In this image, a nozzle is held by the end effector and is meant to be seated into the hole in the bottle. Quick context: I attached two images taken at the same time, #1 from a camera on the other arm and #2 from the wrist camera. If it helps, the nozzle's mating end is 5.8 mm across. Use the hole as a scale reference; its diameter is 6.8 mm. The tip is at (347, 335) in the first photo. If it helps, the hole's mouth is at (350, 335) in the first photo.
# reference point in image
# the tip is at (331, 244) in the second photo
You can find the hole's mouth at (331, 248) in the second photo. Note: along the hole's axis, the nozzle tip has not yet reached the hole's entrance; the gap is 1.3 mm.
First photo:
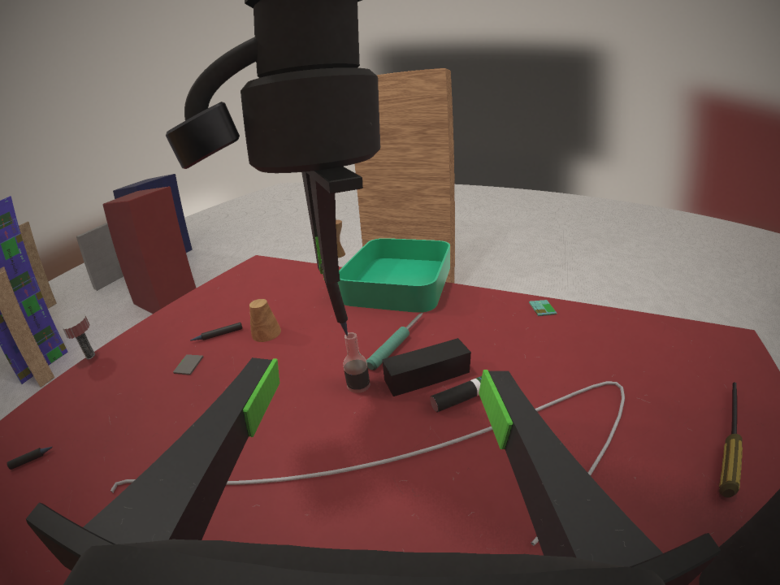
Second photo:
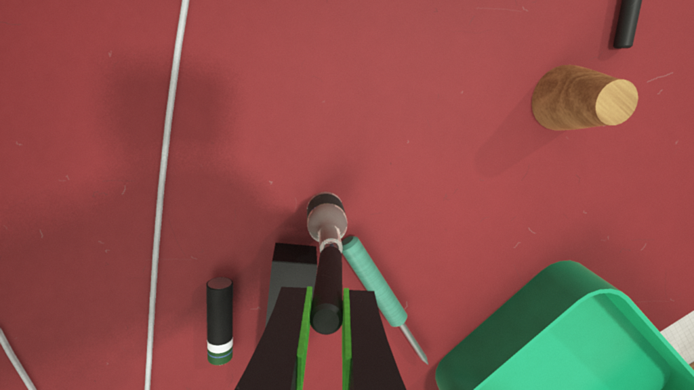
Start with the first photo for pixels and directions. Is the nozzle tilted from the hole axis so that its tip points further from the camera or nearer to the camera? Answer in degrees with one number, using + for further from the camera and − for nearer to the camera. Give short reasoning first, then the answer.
If it were straight, the nozzle would be seen about 56° from end-on
It's seen about 50° from end-on
Its rear end leans 56 - 50 = 6° nearer to the camera, so its tip points further from the camera
Final answer: 6
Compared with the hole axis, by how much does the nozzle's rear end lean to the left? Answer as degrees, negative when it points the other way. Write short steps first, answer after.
Tip at (347, 335)
30 mm back along its center line: (338, 305)
If it were straight, that would be at (342, 302)
The difference has a component of 4.2 px to the left
At about 1.34 px/mm, that's 4.2 / 1.34 = 3.1 mm
Its rear end leans asin(3.1 / 30) = 6° that way, so its tip points to the right
Final answer: 6
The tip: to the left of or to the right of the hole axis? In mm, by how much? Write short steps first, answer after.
Tip at (347, 335), hole at (350, 335)
Gap along the axis ≈ 1.3 mm
Pushed straight in, it lands at (347, 336)
Its miss has a component of 3.2 px to the left
Scale that way ≈ 1.26 px/mm
Offset = 3.2 / 1.26 = 2.5 mm
Final answer: left, 2.5 mm
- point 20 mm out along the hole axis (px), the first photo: (347, 314)
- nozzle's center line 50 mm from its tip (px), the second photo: (328, 292)
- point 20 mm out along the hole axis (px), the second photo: (334, 271)
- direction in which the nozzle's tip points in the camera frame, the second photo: [-0.02, -0.16, 0.99]
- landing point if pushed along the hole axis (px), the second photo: (331, 243)
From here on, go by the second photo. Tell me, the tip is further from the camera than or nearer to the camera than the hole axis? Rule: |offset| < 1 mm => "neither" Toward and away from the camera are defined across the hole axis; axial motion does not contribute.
nearer
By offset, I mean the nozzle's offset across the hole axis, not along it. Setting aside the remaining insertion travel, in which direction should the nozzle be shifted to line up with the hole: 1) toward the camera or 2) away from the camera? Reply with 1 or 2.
2
